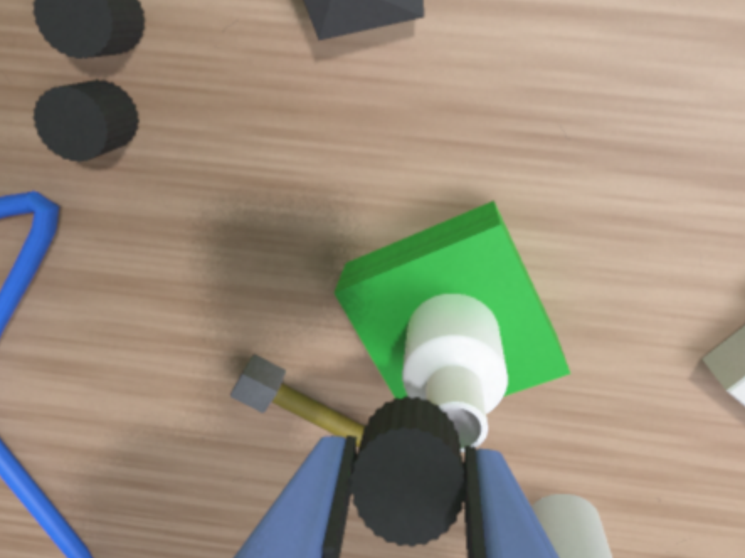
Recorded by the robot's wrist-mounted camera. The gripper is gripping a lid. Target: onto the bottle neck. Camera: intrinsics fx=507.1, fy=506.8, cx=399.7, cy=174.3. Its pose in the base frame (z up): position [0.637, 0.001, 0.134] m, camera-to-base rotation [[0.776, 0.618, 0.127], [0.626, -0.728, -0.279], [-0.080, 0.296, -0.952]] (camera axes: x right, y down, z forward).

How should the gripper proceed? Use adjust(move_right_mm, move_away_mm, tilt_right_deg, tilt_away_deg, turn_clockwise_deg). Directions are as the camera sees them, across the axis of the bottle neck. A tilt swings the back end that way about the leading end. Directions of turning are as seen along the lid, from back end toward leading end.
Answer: adjust(9.1, -0.9, -1, 20, 0)
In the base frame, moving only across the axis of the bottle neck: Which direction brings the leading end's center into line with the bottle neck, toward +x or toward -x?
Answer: +x
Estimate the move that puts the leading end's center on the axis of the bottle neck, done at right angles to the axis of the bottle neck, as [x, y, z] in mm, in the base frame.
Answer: [6.5, 6.4, 0.0]
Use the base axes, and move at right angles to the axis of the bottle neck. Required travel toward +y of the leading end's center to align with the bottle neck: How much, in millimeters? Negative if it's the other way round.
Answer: 6.4
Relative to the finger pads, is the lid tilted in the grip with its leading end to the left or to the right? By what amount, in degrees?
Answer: 0°
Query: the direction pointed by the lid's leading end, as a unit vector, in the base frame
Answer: [0.20, -0.29, -0.94]
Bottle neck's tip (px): (456, 428)
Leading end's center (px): (410, 446)
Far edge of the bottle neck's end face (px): (455, 453)
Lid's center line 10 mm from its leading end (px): (408, 473)
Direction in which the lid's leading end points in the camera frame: [0.05, 0.05, 1.00]
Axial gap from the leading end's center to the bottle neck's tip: 4.4 mm
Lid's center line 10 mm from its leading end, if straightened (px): (406, 491)
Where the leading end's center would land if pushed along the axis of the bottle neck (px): (411, 429)
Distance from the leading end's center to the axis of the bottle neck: 9.1 mm
